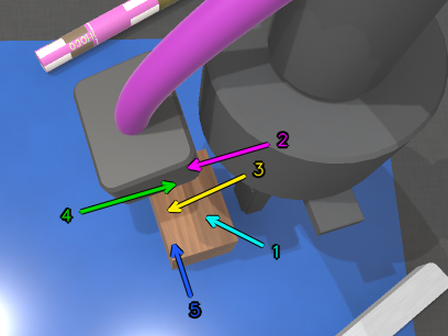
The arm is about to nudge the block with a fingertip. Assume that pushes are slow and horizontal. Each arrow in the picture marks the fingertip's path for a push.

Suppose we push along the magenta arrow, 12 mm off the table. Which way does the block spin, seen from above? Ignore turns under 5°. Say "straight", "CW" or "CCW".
CCW
